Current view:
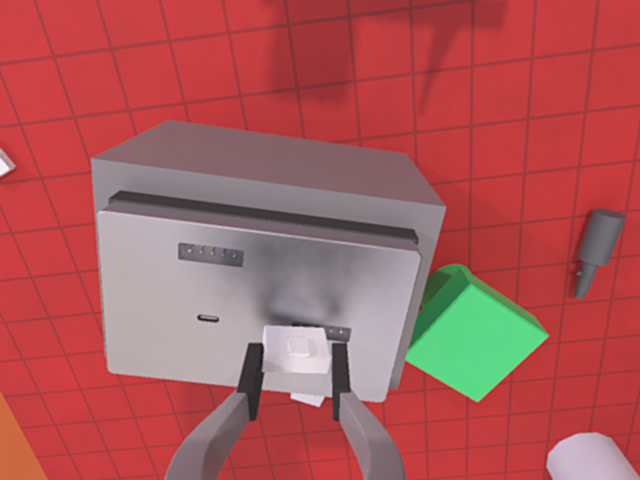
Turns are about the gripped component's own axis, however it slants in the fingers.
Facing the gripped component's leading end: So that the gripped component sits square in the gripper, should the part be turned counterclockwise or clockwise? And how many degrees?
9° clockwise
